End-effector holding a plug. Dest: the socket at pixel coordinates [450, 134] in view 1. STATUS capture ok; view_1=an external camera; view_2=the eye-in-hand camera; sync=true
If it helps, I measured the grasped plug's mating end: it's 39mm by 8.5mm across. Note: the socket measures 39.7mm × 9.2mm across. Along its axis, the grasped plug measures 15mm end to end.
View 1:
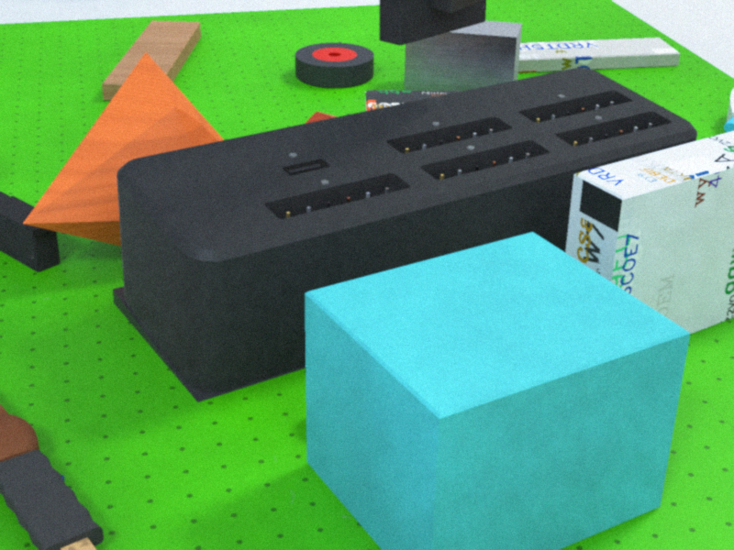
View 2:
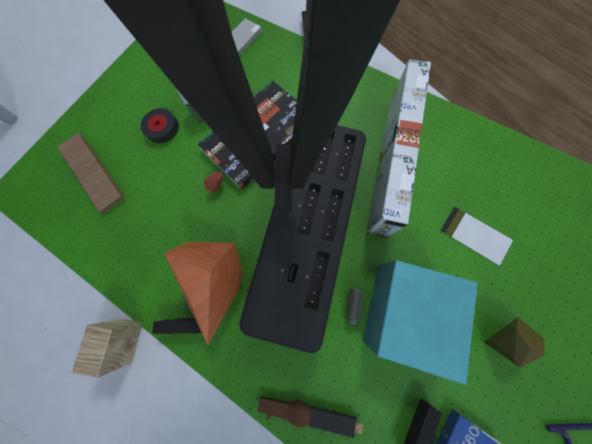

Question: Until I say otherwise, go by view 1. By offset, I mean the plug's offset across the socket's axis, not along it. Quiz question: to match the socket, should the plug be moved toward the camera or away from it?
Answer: Toward it
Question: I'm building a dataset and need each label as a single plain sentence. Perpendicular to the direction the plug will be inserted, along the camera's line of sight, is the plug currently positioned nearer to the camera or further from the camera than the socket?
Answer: It is positioned further from the camera.
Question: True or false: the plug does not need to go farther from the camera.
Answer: True
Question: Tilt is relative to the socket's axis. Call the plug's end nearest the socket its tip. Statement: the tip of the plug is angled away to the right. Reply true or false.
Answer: true
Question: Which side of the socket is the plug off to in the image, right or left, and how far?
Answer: Left, 7.8 mm
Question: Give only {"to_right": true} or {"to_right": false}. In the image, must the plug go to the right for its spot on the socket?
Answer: {"to_right": true}
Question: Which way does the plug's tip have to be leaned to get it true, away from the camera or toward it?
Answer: Away
